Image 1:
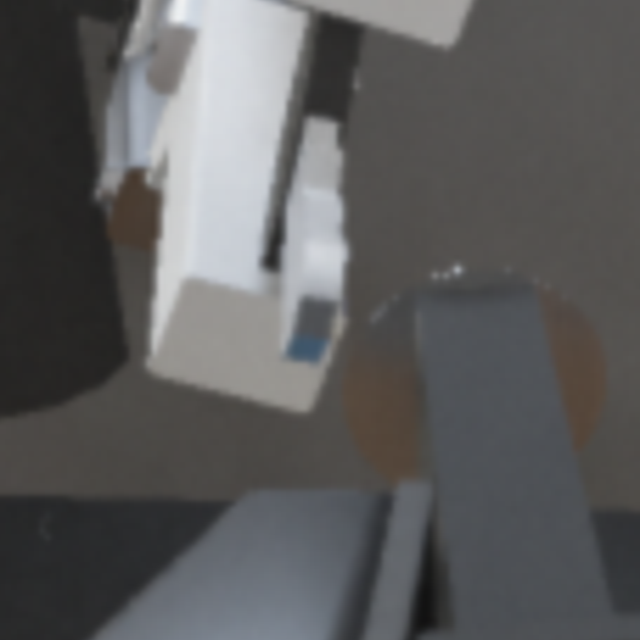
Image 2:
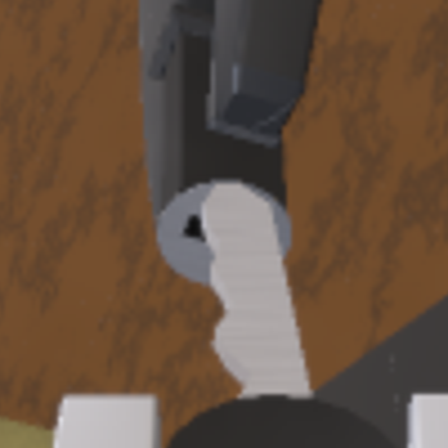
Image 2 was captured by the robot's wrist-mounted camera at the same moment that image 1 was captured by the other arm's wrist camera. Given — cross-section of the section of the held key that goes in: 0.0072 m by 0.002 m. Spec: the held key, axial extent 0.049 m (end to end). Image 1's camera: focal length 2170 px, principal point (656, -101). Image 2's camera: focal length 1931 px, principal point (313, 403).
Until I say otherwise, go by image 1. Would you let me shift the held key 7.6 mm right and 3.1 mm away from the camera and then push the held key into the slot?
No. Tilt the held key's rear end 7° toward the camera, pivoting on its tip. Roll it 14° clockwise, as seen from its rear end. Then make that move, and push it straight in.
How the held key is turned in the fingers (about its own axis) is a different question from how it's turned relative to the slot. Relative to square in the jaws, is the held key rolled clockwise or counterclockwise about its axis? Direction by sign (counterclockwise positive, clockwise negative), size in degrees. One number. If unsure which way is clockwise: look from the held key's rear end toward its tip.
-7
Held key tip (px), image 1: (315, 317)
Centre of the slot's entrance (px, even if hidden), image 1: (476, 388)
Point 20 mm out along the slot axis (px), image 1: (448, 221)
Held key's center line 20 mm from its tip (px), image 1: (313, 200)
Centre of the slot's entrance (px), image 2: (224, 235)
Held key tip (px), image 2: (226, 191)
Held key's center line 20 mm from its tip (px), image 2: (255, 340)
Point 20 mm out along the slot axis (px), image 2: (227, 374)
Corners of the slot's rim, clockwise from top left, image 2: (190, 214), (267, 235), (257, 255), (181, 234)
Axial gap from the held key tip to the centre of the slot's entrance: 3.8 mm
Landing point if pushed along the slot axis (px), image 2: (226, 167)
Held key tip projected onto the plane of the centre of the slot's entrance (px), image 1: (316, 353)
